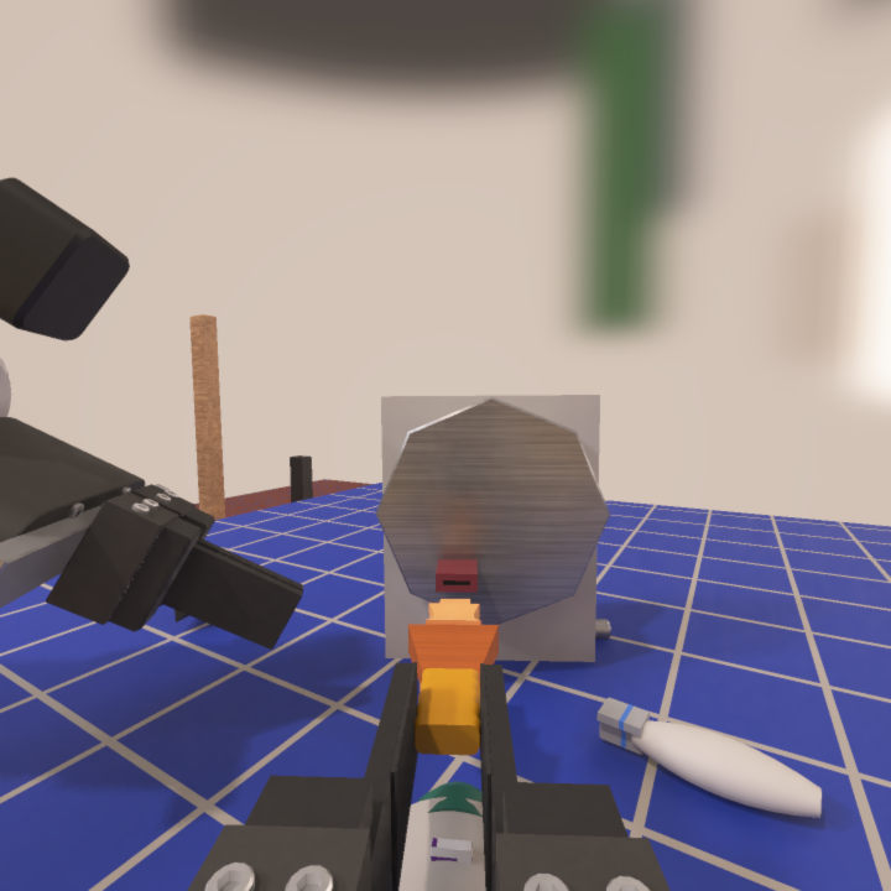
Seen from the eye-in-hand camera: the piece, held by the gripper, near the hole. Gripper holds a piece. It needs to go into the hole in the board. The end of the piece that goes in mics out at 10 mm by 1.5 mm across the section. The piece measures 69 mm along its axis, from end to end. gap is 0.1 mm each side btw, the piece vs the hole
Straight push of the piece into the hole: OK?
Yes. It's lined up and straight, so guide it straight in.
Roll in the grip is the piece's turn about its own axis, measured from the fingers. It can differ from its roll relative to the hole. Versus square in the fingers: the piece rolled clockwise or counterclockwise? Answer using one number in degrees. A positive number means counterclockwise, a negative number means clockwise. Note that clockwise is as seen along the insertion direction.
0
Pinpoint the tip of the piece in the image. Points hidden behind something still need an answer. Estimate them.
[455, 600]
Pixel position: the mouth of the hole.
[456, 583]
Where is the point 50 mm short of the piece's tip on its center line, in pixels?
[450, 685]
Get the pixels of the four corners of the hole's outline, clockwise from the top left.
[442, 580], [470, 580], [470, 585], [442, 585]
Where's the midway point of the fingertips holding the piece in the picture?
[448, 708]
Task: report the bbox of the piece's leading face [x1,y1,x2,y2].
[441, 598, 469, 603]
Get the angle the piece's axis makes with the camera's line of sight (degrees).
22 degrees
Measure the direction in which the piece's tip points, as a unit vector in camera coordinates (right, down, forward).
[0.04, -0.08, 1.00]
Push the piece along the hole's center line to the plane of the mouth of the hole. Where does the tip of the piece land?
[456, 583]
